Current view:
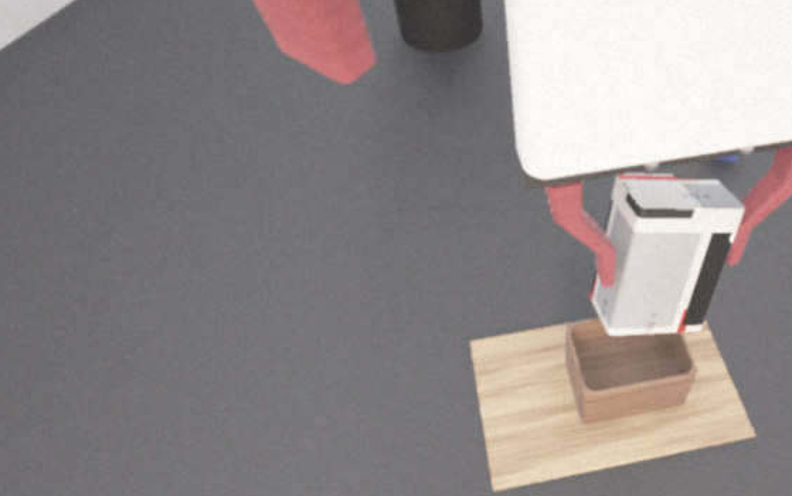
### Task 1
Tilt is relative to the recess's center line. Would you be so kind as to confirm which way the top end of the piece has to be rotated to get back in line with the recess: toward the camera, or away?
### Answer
Toward
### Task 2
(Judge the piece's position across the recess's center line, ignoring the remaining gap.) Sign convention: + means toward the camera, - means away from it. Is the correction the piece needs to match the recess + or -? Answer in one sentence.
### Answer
The correction is +.
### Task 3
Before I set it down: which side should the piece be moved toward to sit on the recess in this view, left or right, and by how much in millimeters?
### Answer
Left, 2.8 millimeters
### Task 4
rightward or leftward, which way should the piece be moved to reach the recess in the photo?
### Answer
leftward
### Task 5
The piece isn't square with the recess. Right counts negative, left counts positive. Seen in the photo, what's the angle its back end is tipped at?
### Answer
-3°
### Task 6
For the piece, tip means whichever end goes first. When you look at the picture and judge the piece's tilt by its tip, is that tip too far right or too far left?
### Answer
The tip is too far left.
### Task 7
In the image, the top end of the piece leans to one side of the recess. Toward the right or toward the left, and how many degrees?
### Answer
Toward the right, 3°
